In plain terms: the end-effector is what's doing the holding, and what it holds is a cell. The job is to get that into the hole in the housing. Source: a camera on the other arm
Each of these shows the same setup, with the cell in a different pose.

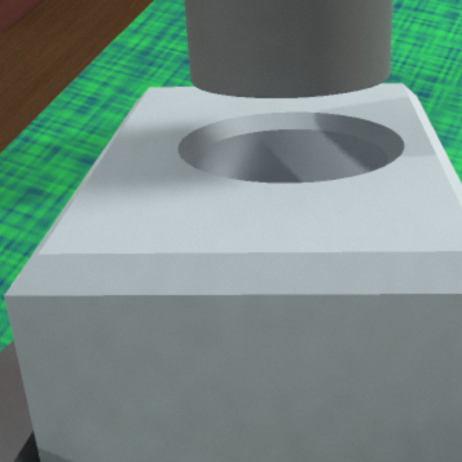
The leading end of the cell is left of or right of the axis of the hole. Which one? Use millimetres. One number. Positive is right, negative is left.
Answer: 0.0
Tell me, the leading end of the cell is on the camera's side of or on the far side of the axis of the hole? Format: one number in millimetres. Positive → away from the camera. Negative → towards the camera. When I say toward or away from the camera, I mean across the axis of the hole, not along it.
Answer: 0.0
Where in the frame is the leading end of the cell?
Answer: [289, 79]
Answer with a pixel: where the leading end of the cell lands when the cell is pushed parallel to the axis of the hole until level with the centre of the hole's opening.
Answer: [290, 143]
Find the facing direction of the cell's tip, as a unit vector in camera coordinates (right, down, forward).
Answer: [0.04, 0.89, 0.46]

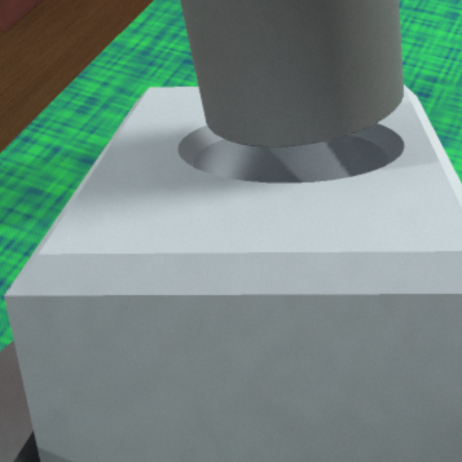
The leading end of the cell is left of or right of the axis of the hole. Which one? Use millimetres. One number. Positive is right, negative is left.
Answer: 1.5
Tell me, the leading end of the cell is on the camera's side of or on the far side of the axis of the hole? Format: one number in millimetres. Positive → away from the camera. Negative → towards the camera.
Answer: -1.4
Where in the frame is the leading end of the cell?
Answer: [303, 106]
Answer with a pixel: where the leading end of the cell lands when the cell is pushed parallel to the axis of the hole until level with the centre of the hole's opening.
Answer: [303, 146]
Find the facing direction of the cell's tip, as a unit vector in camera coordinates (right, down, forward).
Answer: [0.15, 0.80, 0.58]

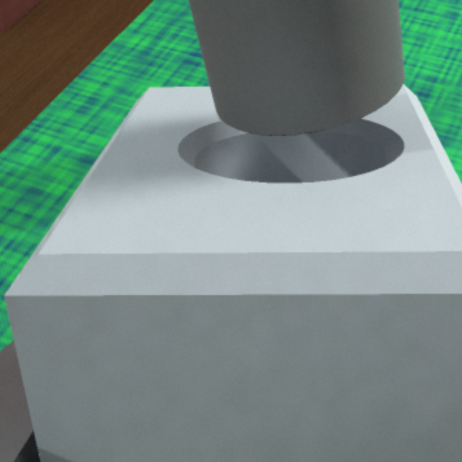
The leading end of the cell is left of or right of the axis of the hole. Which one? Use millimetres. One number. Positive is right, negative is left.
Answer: 2.1
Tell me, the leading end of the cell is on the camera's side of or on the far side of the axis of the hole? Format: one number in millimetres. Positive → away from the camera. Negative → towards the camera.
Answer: 3.1
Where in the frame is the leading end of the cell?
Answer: [309, 91]
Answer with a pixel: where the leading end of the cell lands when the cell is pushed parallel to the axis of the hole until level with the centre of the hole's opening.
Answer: [309, 134]
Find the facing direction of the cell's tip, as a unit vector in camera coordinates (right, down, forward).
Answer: [0.19, 0.76, 0.62]

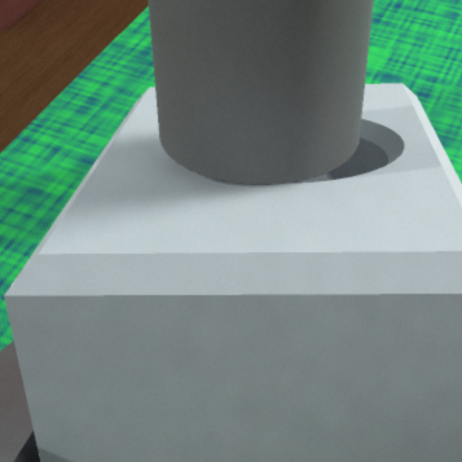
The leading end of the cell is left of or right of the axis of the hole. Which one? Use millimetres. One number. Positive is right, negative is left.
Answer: -3.3
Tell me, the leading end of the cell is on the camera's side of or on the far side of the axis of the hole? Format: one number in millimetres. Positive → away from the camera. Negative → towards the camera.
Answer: -3.1
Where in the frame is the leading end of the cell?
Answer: [259, 135]
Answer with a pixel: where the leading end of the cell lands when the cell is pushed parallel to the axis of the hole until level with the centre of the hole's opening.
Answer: [260, 153]
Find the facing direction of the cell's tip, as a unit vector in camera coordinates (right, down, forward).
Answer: [-0.02, 0.76, 0.65]

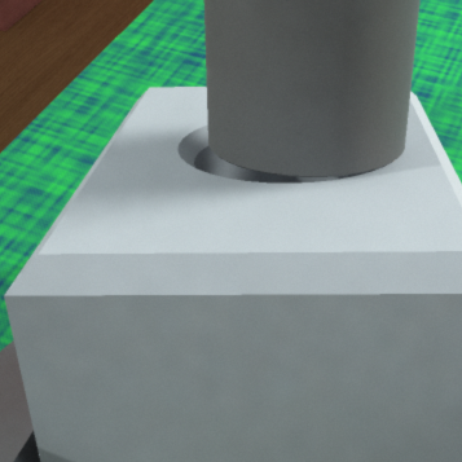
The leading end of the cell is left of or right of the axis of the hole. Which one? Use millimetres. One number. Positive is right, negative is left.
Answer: 1.7
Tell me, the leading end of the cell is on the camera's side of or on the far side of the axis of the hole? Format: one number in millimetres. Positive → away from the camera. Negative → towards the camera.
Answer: -2.1
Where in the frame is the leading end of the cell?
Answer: [306, 144]
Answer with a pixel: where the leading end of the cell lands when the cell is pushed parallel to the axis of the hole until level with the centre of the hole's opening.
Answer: [306, 148]
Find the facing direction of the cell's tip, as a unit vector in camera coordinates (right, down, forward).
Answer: [-0.01, 0.86, 0.51]

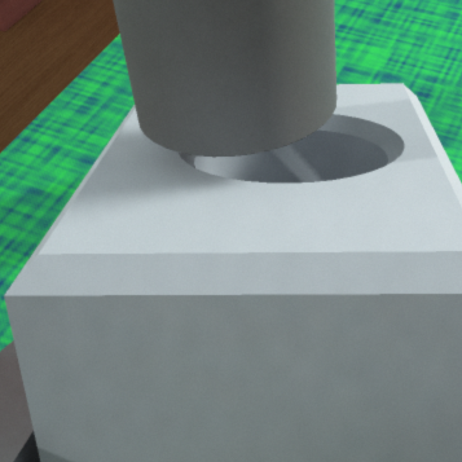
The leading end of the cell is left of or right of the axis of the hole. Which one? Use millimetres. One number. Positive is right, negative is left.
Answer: -5.6
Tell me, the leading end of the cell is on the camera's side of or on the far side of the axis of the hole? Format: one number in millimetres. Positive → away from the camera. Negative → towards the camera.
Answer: -1.5
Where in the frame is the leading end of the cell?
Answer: [237, 109]
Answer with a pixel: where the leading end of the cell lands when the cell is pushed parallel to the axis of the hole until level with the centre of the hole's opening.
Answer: [239, 148]
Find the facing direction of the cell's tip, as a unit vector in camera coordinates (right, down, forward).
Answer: [0.08, 0.76, 0.65]

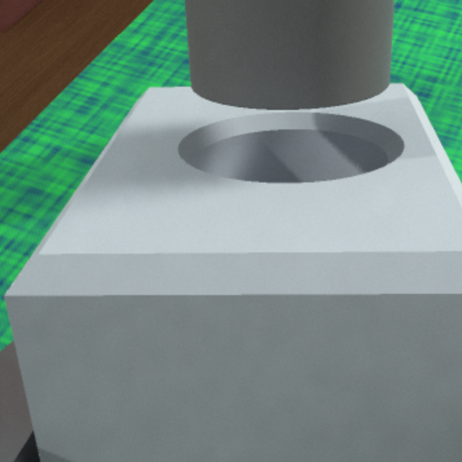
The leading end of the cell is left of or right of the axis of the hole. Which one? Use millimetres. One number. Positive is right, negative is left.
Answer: 0.0
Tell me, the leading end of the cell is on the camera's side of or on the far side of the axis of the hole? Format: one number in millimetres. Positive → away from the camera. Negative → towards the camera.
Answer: 0.0
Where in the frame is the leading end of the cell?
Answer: [290, 85]
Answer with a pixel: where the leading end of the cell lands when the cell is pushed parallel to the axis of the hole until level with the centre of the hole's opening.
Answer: [290, 143]
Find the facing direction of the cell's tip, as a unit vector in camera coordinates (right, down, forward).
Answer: [0.02, 0.87, 0.50]
